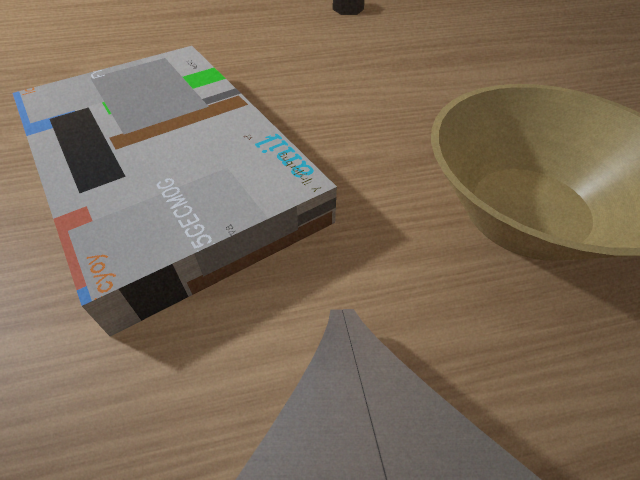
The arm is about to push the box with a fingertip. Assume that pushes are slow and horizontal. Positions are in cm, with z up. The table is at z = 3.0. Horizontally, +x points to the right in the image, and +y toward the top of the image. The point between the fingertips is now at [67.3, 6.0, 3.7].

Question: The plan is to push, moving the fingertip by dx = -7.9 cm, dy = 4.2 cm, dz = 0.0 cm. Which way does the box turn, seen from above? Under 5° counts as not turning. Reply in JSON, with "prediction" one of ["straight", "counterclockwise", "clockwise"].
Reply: {"prediction": "clockwise"}

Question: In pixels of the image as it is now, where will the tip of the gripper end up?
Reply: [166, 240]

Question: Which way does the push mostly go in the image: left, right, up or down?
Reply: left

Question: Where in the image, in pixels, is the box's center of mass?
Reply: [161, 153]
